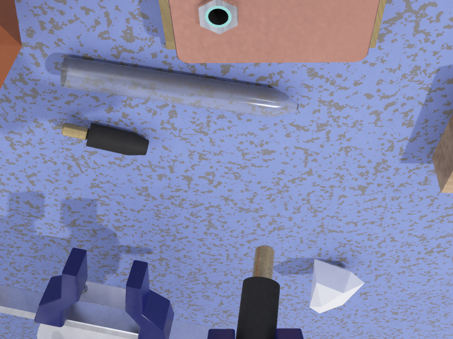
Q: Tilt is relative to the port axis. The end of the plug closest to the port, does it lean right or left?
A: It leans right.
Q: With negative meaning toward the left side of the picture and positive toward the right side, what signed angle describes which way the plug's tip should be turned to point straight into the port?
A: -6°
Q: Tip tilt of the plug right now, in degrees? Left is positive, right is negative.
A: -6°
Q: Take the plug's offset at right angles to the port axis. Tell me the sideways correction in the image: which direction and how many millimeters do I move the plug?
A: Left, 15 mm
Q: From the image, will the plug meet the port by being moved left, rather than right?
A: Yes
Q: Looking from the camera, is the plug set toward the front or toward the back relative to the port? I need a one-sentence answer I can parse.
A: It is set toward the back.
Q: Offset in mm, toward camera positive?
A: -39 mm
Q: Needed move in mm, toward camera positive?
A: 39 mm
